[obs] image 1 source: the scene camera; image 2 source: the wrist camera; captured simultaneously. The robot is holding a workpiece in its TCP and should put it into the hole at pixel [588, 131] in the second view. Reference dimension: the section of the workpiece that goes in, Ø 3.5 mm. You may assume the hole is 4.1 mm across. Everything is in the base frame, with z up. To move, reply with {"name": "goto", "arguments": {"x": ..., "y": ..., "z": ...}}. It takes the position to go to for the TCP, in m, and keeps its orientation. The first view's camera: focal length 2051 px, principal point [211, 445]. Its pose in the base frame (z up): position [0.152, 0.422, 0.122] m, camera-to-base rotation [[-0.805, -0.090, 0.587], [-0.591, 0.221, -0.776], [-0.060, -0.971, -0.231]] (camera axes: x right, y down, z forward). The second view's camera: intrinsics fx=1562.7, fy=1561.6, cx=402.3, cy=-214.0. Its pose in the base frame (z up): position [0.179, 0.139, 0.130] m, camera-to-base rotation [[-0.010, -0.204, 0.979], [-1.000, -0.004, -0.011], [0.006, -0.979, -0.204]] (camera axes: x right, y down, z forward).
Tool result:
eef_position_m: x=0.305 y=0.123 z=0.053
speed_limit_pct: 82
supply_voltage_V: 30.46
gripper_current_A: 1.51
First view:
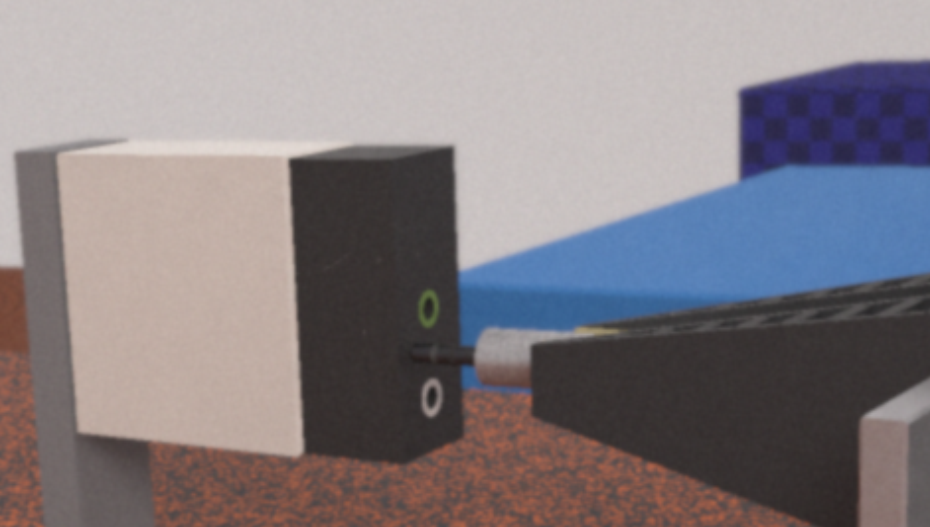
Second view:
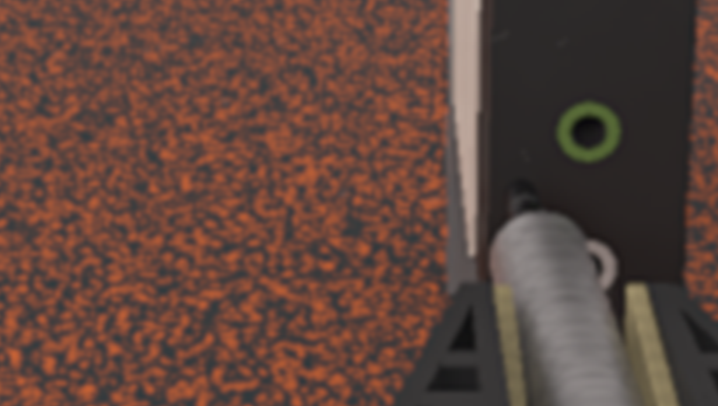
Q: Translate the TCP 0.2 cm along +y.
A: {"name": "goto", "arguments": {"x": 0.305, "y": 0.125, "z": 0.053}}
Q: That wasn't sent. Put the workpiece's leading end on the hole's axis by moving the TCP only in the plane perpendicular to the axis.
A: {"name": "goto", "arguments": {"x": 0.305, "y": 0.116, "z": 0.059}}
